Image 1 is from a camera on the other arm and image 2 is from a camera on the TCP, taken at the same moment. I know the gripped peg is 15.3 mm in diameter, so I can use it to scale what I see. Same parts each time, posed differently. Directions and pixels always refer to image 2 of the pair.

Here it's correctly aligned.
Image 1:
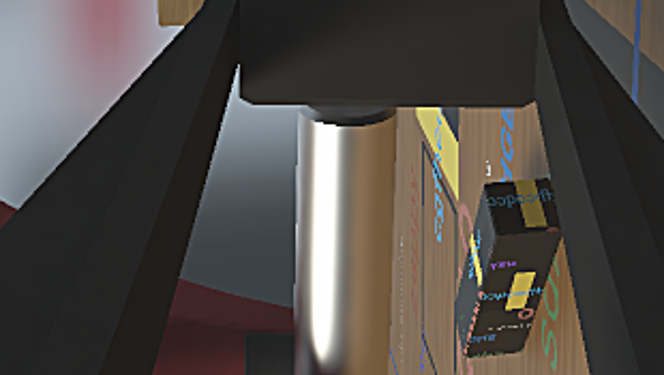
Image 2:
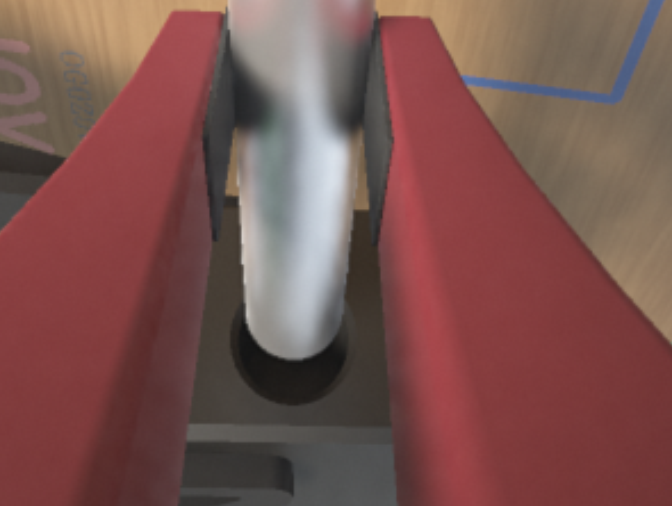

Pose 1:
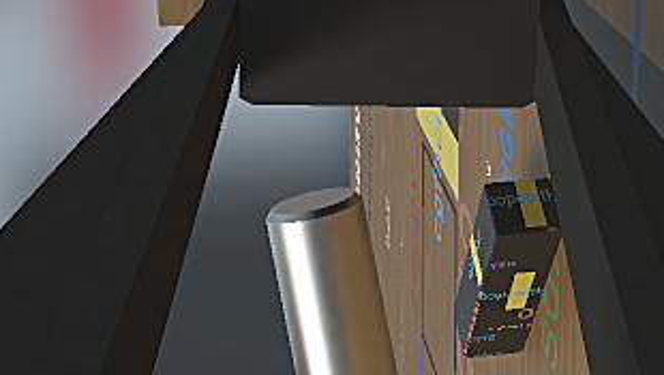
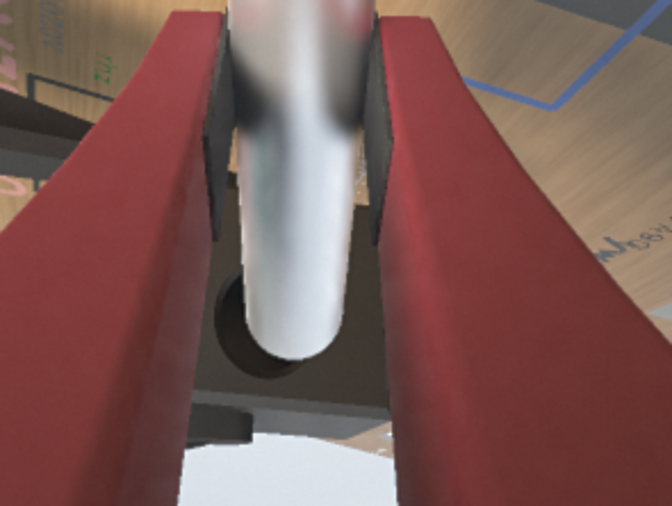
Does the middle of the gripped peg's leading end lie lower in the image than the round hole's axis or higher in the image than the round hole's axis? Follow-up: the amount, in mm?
Lower, 5 mm
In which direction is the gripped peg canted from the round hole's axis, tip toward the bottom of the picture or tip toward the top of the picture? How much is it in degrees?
Down, 13.3 deg
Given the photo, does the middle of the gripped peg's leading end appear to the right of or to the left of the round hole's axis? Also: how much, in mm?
Left, 1 mm
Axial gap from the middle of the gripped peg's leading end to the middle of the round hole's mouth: 24 mm
